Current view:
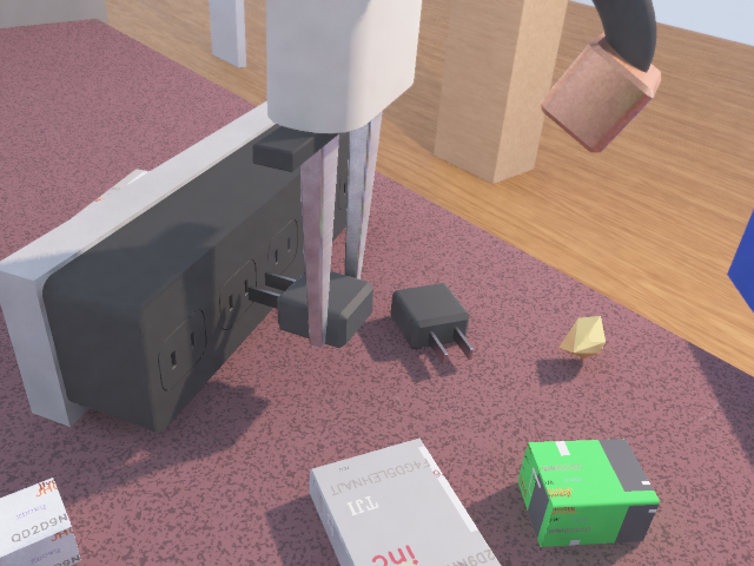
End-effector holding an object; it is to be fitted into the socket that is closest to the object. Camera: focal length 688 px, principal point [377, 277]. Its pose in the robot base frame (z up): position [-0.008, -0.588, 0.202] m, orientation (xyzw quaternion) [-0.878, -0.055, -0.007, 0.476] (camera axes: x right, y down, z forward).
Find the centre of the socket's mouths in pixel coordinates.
[238, 294]
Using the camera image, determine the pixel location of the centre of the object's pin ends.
[257, 285]
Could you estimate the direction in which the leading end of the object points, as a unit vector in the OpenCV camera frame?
[-0.91, -0.25, 0.32]
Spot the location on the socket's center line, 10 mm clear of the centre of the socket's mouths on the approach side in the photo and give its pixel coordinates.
[260, 300]
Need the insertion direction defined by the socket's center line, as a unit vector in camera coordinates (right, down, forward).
[-0.93, -0.24, 0.26]
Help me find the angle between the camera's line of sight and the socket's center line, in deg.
64
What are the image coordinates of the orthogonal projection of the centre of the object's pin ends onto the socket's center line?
[254, 299]
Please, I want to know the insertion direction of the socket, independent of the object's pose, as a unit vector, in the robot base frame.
[-0.96, 0.27, 0.00]
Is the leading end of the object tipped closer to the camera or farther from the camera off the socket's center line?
farther
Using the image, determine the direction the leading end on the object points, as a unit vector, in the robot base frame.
[-0.94, 0.33, -0.02]
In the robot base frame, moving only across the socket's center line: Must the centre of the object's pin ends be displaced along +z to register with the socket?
no
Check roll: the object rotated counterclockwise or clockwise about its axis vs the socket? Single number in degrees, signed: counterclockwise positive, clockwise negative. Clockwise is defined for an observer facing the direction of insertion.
-1
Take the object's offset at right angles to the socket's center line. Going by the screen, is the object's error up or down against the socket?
The error is up on the screen.
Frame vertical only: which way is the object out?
Toward the top
